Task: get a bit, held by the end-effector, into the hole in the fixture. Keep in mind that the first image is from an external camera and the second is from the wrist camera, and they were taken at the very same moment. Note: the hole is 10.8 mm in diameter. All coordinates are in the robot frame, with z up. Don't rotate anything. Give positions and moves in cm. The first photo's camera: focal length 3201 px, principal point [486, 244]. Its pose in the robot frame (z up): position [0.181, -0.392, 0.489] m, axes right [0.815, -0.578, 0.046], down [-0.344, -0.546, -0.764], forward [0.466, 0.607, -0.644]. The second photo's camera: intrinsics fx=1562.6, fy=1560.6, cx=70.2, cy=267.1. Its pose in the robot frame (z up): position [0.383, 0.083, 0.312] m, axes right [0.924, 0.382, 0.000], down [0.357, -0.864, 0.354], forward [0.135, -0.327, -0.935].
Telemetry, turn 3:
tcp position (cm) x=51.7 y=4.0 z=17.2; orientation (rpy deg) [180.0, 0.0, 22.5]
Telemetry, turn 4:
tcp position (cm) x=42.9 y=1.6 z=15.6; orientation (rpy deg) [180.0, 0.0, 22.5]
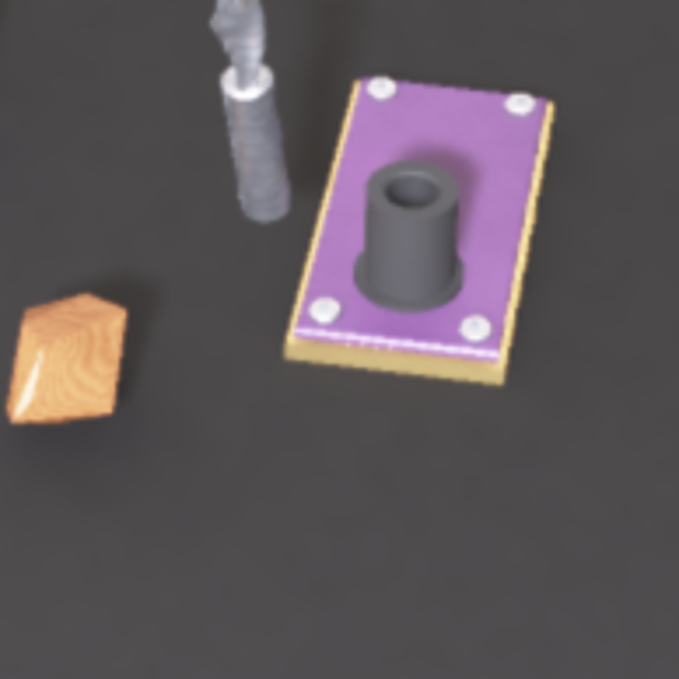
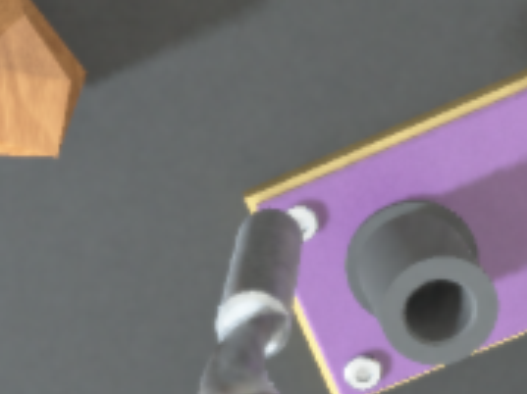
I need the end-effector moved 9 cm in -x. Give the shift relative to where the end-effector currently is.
x=-9.0 y=0.0 z=0.0
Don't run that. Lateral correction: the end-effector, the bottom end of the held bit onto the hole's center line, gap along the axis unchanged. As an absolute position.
x=46.2 y=1.3 z=15.6
